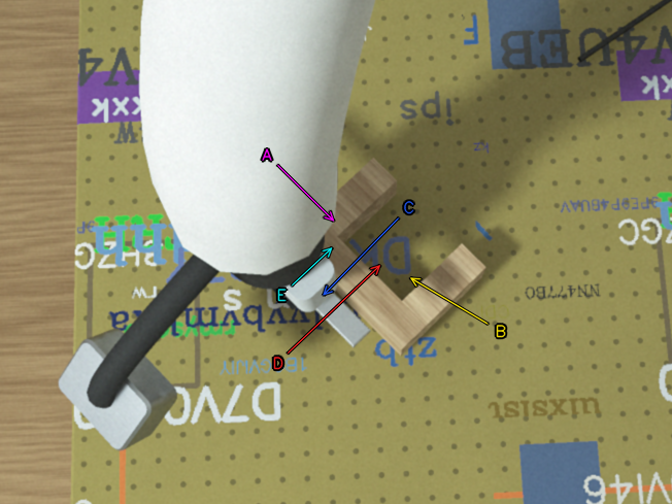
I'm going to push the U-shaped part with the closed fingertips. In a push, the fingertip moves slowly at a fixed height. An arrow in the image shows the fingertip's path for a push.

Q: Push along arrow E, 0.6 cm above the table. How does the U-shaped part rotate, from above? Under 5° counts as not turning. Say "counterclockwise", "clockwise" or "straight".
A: clockwise
